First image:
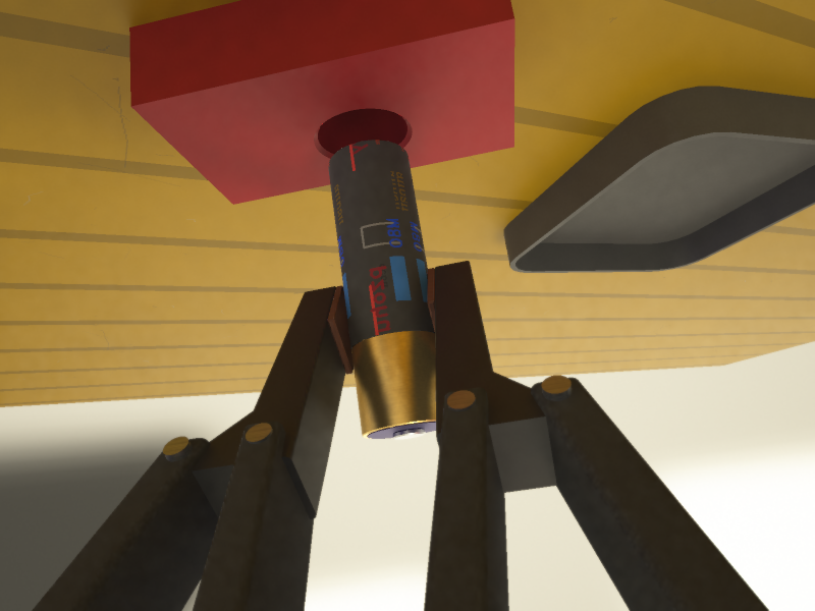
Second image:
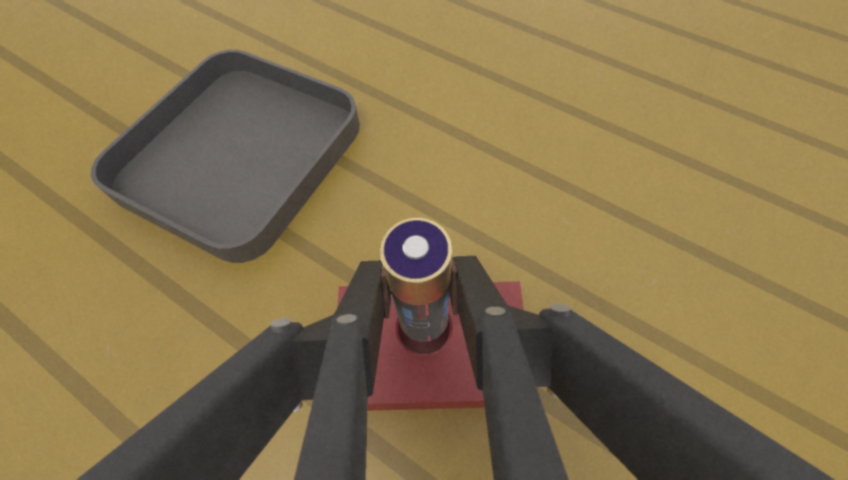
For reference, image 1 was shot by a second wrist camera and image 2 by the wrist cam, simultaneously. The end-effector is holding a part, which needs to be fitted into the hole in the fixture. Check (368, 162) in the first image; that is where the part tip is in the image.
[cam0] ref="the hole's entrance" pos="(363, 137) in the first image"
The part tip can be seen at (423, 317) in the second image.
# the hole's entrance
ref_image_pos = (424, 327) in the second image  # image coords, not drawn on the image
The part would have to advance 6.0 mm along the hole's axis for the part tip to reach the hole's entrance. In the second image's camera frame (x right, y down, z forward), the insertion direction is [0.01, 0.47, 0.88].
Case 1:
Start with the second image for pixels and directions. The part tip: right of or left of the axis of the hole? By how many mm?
0.1 mm left
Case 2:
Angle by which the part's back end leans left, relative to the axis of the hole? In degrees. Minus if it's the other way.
1
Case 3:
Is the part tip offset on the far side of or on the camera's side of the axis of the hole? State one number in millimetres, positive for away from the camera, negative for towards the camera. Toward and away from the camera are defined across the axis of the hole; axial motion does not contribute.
2.3
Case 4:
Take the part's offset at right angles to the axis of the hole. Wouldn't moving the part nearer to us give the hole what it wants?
Yes
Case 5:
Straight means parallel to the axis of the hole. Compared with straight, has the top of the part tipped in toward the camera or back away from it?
It has tipped 2 degrees in toward the camera.
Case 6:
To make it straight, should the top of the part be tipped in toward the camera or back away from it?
It should be tipped 2 degrees back away from the camera.
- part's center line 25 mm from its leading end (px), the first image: (381, 249)
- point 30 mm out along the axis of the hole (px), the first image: (377, 244)
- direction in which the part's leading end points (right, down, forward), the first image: [-0.15, -0.94, 0.31]
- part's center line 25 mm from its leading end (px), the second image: (421, 299)
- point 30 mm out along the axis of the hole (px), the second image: (423, 303)
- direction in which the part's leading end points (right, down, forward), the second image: [0.03, 0.44, 0.90]
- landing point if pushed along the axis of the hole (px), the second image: (423, 322)
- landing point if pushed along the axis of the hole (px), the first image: (365, 142)
